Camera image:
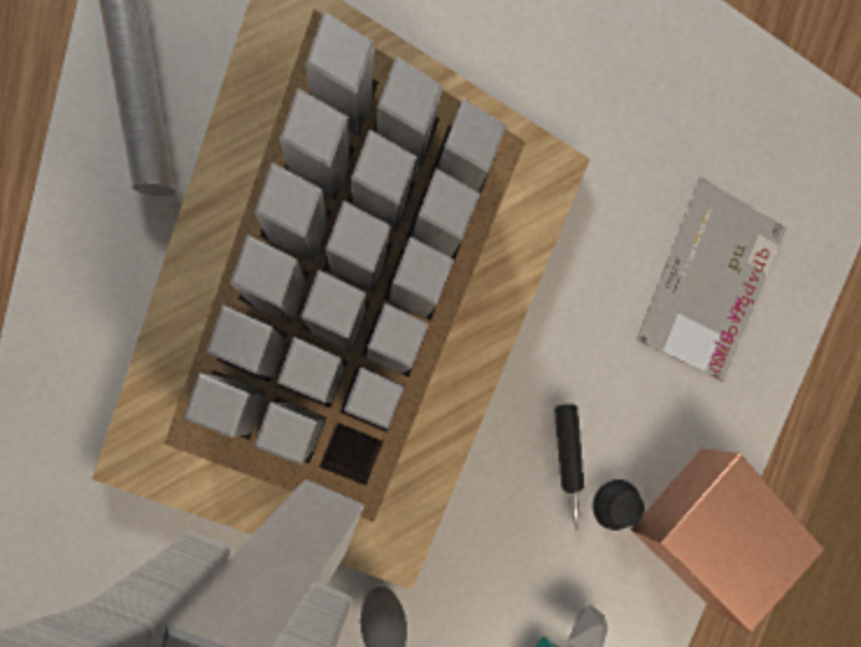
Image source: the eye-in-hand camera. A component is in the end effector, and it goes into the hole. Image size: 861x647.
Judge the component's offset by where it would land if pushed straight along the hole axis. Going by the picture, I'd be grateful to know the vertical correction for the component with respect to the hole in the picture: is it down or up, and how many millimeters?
Up, 9.2 mm
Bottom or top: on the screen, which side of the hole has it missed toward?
bottom
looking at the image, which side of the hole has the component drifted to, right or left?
left
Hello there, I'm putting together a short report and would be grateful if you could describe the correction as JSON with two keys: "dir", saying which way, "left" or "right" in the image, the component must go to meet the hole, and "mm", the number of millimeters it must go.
{"dir": "right", "mm": 5.9}
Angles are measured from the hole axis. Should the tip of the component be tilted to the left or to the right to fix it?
The tip should be tilted to the left.
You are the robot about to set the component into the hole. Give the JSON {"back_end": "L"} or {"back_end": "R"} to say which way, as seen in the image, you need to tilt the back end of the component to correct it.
{"back_end": "R"}
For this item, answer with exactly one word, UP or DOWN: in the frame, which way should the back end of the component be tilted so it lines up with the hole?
UP
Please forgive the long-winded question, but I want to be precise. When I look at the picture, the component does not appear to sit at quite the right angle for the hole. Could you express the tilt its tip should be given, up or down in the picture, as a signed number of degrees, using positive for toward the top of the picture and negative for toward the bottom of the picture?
-14°
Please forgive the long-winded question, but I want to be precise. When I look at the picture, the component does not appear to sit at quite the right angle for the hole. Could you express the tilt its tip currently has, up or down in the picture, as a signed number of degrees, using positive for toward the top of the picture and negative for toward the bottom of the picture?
+14°
